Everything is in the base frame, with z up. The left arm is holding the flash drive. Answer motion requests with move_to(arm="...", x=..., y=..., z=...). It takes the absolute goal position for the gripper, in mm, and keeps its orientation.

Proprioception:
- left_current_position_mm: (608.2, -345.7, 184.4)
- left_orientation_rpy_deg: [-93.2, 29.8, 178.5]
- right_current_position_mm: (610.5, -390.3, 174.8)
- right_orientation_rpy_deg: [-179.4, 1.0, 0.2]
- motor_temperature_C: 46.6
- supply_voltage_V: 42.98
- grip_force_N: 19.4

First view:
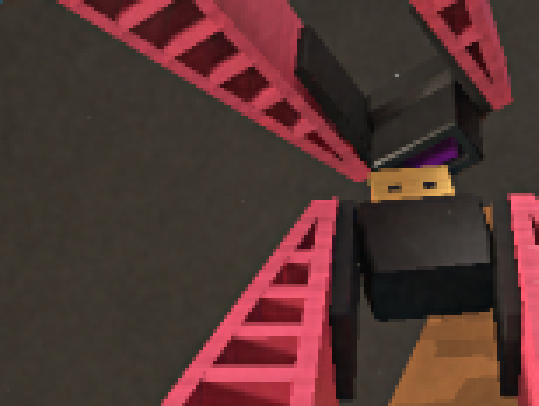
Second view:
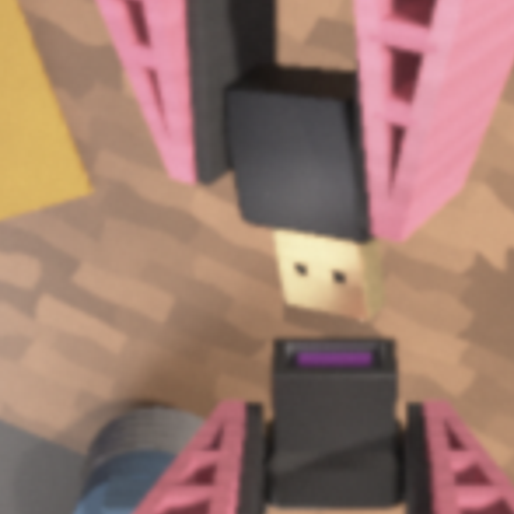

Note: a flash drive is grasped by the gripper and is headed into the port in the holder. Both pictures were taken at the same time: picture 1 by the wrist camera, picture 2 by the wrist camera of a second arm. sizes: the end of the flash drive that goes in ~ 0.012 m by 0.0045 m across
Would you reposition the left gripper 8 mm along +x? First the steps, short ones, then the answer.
Now at (608.2, -345.7, 184.4)
Move by (8.0, 0.0, 0.0)
x: 608.2 + 8.0 = 616.2
y: -345.7 + 0.0 = -345.7
z: 184.4 + 0.0 = 184.4
So: move_to(arm="left", x=616.2, y=-345.7, z=184.4)
